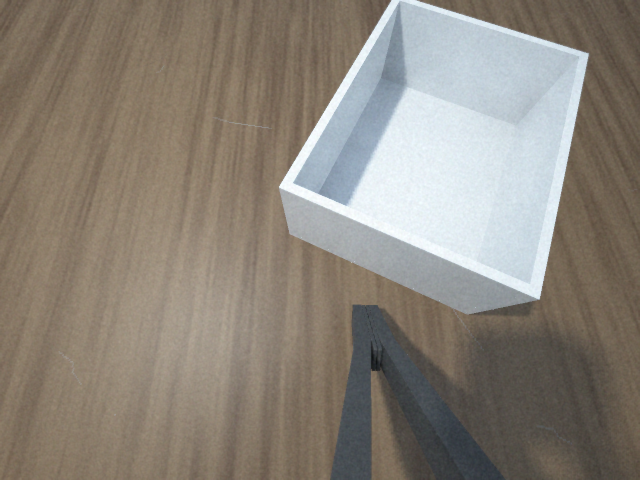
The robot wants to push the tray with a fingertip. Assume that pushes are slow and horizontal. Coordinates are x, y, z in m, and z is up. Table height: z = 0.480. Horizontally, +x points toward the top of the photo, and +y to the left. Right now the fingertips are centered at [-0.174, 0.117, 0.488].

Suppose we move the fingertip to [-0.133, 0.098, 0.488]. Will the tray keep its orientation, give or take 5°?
Yes.

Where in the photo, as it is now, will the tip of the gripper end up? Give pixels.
[394, 234]

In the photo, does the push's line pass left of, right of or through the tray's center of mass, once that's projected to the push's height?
Through it

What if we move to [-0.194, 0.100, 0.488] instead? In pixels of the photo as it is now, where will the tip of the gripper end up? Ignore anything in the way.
[402, 361]

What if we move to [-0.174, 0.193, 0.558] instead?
[99, 284]

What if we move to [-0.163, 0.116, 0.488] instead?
[364, 292]

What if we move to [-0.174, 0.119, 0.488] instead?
[359, 314]
